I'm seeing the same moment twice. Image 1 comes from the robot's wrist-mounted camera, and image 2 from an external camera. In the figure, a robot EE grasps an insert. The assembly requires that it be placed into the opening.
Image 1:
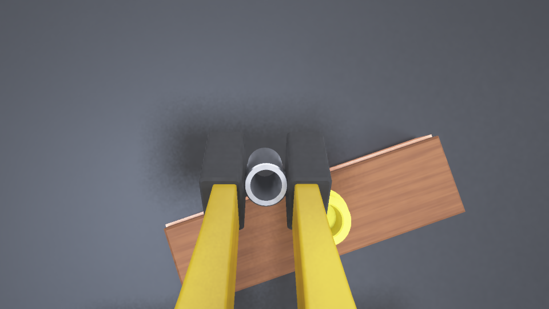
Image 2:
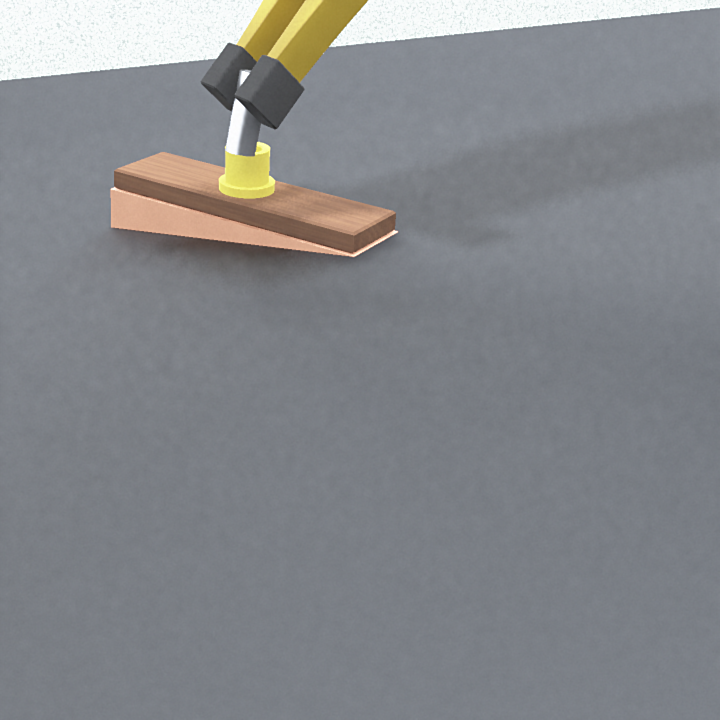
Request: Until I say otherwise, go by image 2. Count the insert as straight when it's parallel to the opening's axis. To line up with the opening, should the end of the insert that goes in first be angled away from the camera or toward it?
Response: away
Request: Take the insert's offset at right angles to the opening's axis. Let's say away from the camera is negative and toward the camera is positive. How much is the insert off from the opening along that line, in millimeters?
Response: +25 mm
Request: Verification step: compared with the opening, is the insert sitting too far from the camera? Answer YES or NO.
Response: NO
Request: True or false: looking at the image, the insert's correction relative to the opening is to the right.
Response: True
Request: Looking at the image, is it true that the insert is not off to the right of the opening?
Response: Yes
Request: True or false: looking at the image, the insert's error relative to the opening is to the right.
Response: False
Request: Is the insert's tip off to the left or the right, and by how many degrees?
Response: The left, 9°
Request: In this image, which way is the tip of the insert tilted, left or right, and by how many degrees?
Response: Left, 9 degrees
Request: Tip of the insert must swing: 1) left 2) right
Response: 2
